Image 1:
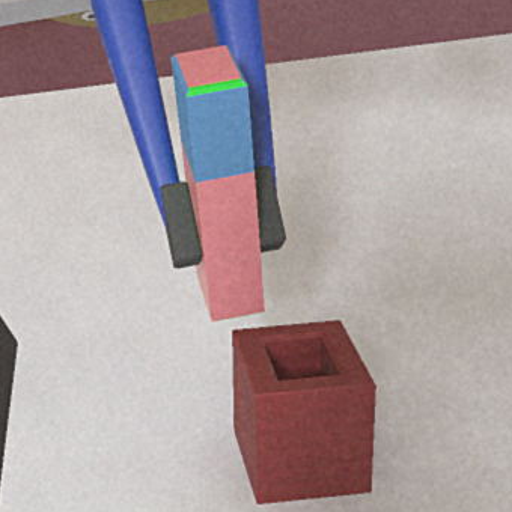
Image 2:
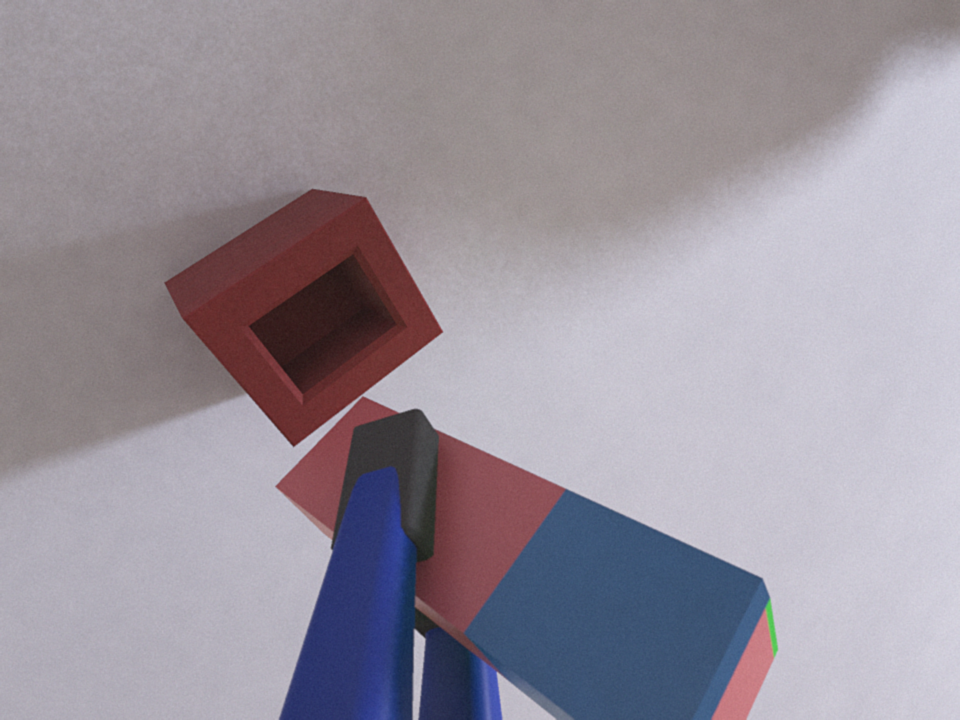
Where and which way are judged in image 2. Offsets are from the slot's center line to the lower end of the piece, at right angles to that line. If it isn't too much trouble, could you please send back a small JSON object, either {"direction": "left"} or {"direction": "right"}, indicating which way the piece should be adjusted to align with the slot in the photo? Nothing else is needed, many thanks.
{"direction": "right"}

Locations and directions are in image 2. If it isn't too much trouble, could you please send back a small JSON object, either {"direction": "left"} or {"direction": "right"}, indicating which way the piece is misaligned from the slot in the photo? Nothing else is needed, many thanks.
{"direction": "left"}

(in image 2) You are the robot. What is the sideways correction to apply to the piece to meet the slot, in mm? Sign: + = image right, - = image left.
+3 mm

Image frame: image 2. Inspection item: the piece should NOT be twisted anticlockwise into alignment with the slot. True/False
True

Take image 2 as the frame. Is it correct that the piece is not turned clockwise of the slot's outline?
Yes

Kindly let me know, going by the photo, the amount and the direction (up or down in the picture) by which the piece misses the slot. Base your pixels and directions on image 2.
Down, 17 mm

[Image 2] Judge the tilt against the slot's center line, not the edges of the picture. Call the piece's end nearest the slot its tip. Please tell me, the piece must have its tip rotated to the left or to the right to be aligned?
To the right.

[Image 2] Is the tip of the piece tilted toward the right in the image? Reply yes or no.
no

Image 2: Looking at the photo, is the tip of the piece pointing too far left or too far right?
It's pointing too far left.
